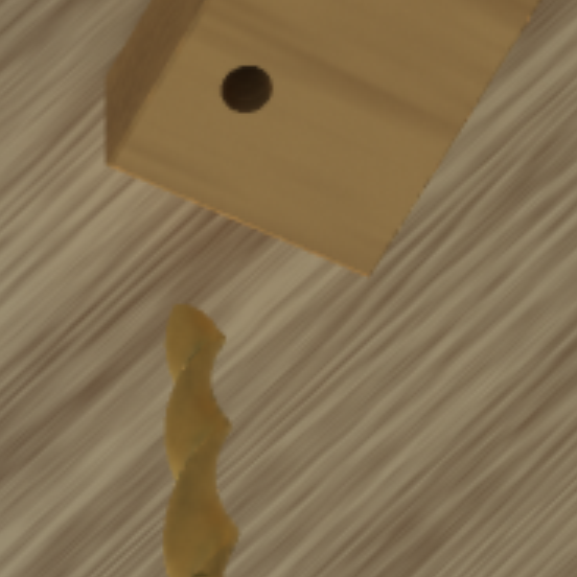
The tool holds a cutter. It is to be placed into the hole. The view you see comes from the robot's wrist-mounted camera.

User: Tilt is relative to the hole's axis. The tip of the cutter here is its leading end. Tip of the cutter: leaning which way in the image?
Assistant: Right

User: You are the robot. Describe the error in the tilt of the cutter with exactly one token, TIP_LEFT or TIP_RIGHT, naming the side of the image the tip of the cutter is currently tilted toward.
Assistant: TIP_RIGHT

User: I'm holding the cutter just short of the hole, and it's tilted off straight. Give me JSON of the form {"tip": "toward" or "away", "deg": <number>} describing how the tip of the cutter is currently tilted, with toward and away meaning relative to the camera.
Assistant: {"tip": "away", "deg": 4}

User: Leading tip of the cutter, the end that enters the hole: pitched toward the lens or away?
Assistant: Away

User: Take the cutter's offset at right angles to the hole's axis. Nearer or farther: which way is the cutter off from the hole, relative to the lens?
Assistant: Farther

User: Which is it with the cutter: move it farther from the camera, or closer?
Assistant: Move it closer to the camera, 11.4 mm.

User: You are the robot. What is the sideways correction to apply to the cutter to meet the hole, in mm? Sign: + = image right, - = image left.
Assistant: +11.9 mm

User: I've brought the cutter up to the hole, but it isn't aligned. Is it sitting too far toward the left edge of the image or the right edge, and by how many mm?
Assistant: The left edge, 11.9 mm

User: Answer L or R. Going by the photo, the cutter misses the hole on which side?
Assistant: L
